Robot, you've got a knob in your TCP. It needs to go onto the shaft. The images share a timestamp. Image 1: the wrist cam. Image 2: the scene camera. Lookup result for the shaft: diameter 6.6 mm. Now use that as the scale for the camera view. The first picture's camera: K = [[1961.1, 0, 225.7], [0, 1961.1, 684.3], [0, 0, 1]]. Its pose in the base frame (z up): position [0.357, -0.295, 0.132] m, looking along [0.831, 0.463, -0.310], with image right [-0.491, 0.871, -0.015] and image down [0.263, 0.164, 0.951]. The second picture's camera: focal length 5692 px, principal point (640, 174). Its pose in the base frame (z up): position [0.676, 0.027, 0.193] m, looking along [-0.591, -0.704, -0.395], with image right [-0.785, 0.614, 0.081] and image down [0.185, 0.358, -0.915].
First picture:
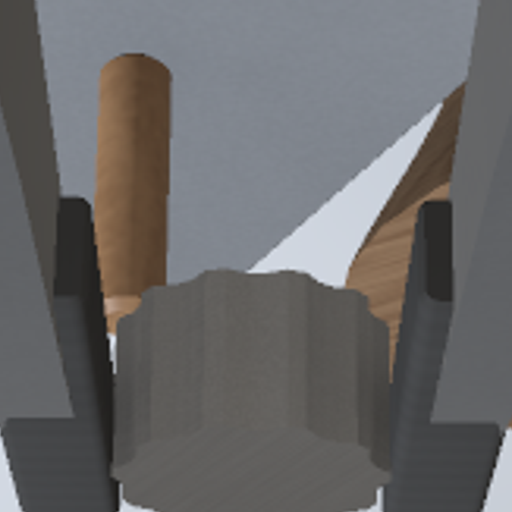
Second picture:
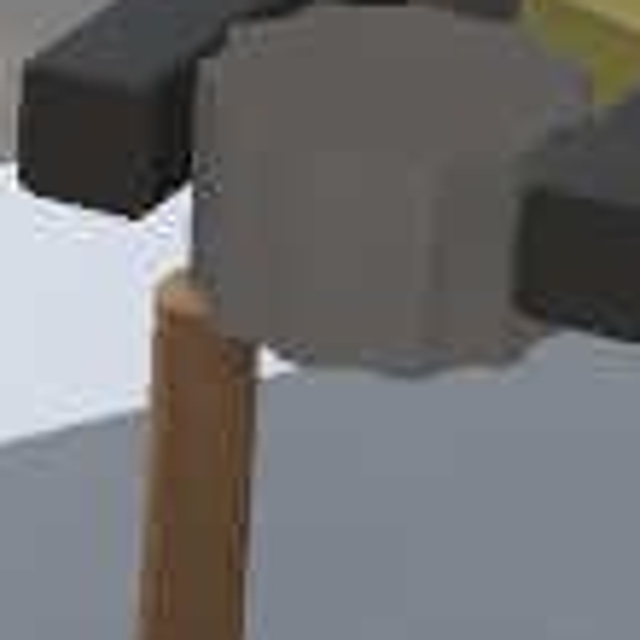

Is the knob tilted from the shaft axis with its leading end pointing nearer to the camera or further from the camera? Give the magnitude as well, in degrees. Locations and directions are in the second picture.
1° further
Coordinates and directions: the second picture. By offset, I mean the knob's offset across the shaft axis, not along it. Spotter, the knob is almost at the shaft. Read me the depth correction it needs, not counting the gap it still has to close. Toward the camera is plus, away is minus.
-3 mm
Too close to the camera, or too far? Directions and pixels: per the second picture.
Too close.
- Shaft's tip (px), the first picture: (127, 324)
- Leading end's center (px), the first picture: (252, 334)
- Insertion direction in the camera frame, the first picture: [0.01, -0.95, 0.31]
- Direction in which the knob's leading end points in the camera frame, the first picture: [0.01, -0.96, 0.29]
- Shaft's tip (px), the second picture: (210, 280)
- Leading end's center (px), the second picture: (384, 290)
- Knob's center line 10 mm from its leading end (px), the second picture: (393, 138)
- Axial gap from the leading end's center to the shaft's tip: 2 mm
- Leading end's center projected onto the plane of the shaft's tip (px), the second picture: (382, 313)
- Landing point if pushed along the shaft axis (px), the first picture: (252, 318)
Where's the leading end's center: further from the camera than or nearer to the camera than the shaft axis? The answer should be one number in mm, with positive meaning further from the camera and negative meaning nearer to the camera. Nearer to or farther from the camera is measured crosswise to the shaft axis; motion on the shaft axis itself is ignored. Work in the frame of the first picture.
-2
